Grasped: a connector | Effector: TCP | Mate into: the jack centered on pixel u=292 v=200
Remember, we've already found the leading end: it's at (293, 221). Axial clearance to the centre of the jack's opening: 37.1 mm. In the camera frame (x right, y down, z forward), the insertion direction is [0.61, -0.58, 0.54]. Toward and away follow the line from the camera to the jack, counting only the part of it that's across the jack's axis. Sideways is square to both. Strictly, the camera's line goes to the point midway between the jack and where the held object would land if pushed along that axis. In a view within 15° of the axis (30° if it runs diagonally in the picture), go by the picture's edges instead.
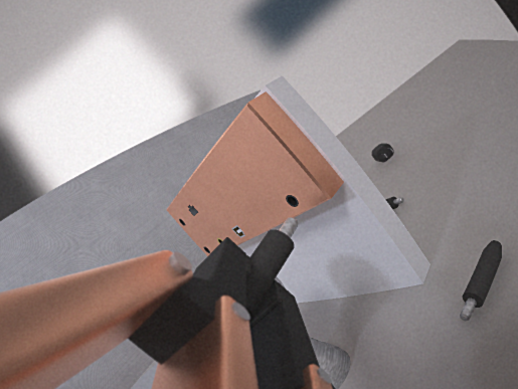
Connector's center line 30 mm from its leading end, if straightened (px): (247, 273)
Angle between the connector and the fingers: 49°
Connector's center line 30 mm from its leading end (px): (255, 278)

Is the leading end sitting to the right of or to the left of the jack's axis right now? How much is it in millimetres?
Right, 7 mm

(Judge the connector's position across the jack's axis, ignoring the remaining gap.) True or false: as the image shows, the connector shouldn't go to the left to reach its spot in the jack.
False
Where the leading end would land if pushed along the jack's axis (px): (333, 172)

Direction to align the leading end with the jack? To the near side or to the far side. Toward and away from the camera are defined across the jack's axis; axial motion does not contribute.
Far side

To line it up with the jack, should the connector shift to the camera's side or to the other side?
the other side

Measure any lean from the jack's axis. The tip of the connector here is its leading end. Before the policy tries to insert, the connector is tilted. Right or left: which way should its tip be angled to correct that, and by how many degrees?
Right, 6 degrees

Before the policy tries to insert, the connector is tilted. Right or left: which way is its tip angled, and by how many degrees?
Left, 6 degrees
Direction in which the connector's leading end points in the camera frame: [0.52, -0.65, 0.55]
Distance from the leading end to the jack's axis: 38 mm
